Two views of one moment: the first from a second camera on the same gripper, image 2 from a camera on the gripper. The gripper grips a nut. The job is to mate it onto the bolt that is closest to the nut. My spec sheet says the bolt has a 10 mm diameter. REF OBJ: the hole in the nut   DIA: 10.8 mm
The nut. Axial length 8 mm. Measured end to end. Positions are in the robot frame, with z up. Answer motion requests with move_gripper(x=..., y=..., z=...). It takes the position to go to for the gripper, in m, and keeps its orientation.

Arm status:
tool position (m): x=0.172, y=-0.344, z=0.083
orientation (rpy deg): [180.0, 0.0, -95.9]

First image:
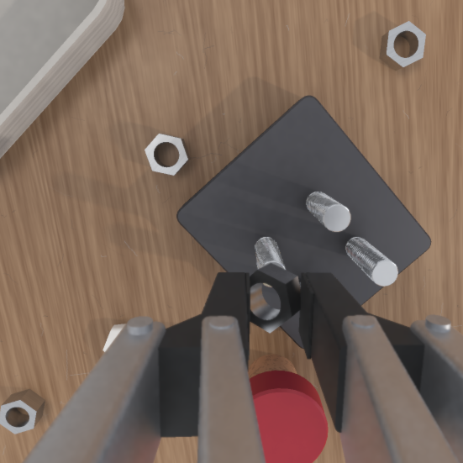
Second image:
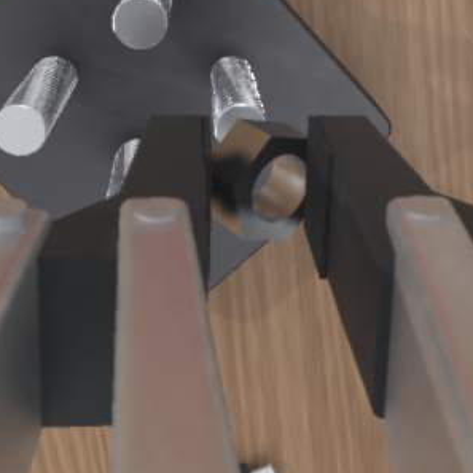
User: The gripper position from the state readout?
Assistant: x=0.172, y=-0.344, z=0.083
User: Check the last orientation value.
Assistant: [180.0, 0.0, -95.9]
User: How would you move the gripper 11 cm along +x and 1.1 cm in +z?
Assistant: move_gripper(x=0.282, y=-0.344, z=0.094)
